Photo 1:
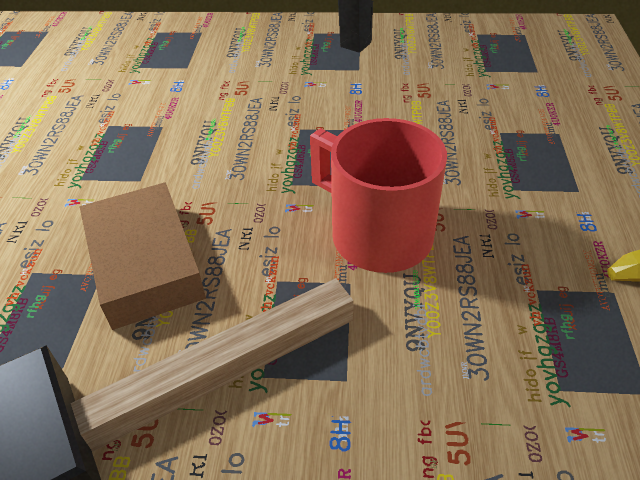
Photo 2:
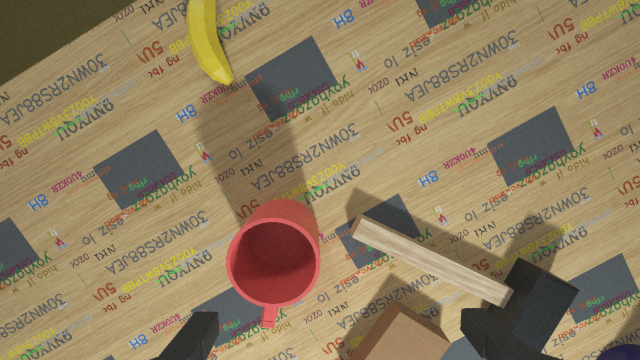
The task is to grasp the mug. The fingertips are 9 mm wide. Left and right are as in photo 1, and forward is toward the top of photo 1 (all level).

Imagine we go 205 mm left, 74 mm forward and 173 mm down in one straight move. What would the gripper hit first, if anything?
Nothing
